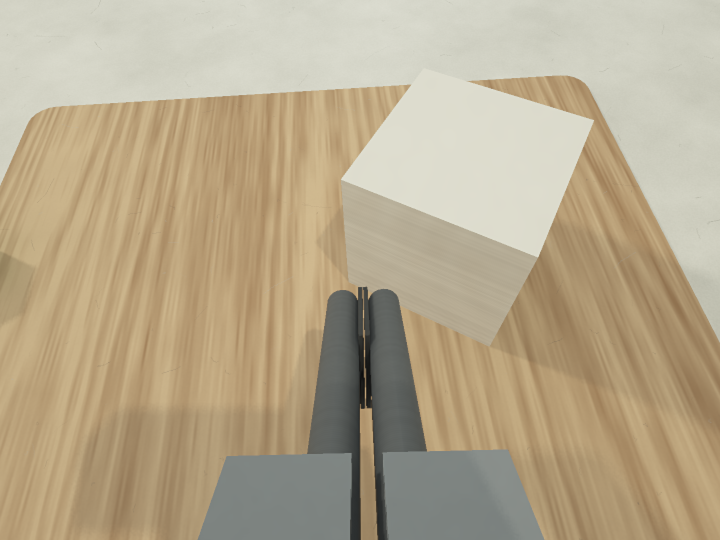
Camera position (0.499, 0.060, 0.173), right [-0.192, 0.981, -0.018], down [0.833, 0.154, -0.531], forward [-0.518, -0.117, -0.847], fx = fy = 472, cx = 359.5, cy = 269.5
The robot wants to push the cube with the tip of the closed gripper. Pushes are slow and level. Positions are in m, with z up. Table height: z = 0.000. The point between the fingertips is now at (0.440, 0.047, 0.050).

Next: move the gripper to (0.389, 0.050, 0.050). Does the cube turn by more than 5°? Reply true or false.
true

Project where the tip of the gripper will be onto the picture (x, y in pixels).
(401, 188)

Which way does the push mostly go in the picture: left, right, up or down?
up
